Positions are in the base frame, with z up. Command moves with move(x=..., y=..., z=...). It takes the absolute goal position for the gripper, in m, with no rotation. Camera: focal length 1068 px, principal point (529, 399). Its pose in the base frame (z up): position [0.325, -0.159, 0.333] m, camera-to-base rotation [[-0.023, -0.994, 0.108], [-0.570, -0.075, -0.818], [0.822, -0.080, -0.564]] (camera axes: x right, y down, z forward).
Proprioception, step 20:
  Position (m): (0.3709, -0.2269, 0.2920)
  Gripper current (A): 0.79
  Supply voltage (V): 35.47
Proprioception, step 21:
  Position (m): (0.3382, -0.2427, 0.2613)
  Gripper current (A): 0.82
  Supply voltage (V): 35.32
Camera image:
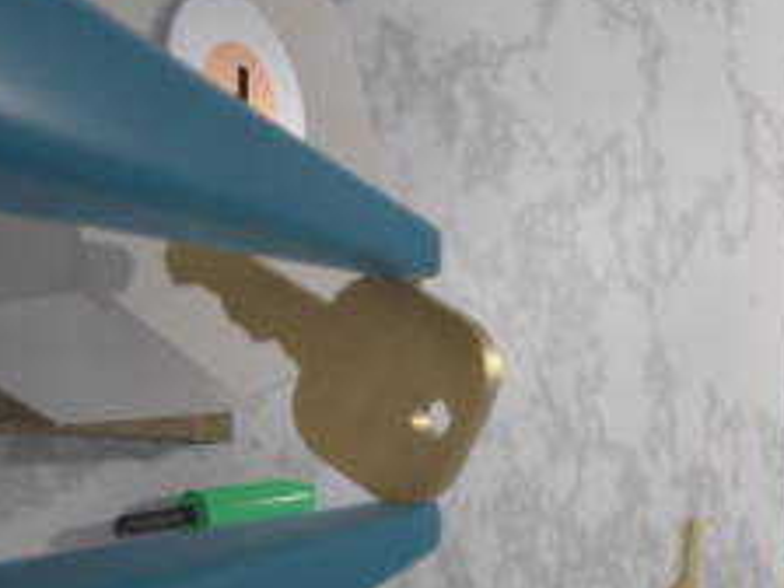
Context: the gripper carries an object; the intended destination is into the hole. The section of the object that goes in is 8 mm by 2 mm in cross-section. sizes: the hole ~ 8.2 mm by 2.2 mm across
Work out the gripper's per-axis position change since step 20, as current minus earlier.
(-0.0327, -0.0158, -0.0307)

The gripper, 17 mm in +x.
move(x=0.3552, y=-0.2427, z=0.2613)

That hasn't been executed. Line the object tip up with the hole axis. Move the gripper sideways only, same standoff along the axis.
move(x=0.3610, y=-0.2563, z=0.2587)

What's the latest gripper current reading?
0.82 A
